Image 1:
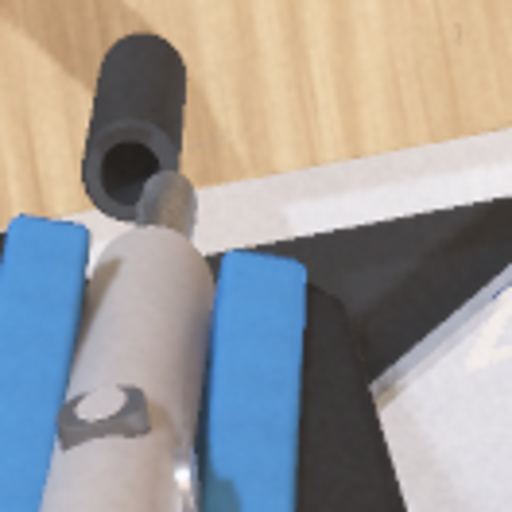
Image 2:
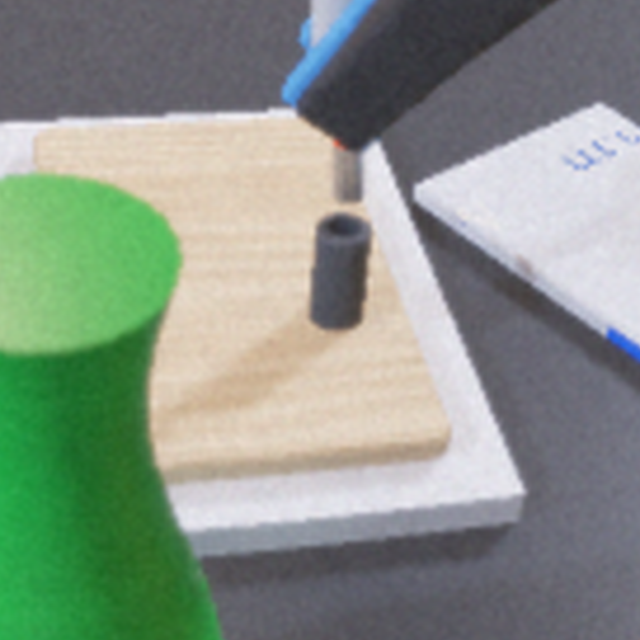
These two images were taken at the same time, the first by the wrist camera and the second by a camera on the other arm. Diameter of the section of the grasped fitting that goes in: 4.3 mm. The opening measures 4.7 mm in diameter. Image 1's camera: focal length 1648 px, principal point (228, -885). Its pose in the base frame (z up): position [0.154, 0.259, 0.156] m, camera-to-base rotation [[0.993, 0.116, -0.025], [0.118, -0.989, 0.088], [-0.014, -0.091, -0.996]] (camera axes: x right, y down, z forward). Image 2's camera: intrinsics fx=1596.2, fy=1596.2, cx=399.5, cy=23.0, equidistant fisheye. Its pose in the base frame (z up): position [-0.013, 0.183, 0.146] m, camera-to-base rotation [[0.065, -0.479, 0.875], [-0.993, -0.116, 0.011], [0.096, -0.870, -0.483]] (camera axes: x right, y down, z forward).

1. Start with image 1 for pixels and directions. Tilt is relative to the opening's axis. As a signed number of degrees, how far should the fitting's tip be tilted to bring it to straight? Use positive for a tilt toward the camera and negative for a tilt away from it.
+5°

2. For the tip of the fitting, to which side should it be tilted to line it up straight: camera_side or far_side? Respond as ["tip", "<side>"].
["tip", "camera_side"]

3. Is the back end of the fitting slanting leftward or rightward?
It slants leftward.

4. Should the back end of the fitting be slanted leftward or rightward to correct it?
It should be slanted rightward.
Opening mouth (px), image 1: (130, 173)
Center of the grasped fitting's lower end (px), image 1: (169, 201)
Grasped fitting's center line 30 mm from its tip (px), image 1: (124, 445)
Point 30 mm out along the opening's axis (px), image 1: (92, 454)
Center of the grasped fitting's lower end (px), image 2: (348, 195)
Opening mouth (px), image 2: (344, 227)
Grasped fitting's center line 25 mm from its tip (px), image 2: (346, 31)
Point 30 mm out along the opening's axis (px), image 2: (363, 25)
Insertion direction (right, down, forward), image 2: [-0.10, 0.87, 0.48]
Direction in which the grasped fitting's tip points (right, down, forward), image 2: [-0.01, 0.85, 0.52]
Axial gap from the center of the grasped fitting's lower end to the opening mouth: 3 mm
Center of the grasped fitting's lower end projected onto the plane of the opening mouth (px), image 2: (347, 213)
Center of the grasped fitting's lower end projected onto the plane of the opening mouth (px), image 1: (170, 179)

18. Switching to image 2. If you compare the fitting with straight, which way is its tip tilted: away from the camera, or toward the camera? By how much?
Away from the camera, 2 degrees

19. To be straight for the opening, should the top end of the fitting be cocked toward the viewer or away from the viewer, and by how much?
Away from the viewer, 2°
